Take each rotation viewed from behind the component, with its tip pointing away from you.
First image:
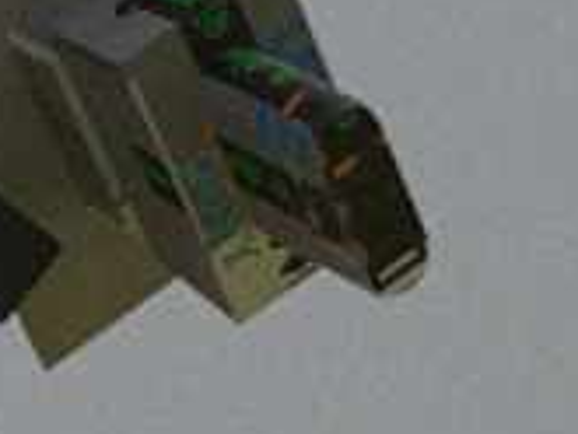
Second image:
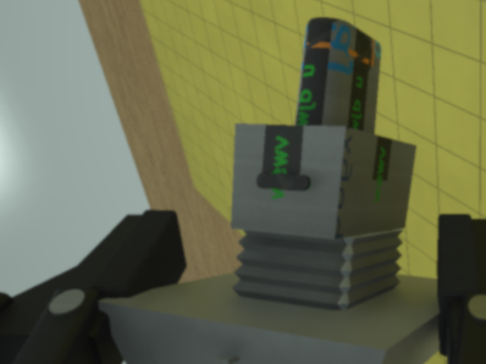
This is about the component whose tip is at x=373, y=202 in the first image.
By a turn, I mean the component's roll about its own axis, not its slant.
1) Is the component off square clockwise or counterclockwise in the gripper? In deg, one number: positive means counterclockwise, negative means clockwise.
18
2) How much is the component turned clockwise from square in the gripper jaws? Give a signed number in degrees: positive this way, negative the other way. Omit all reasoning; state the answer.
-18
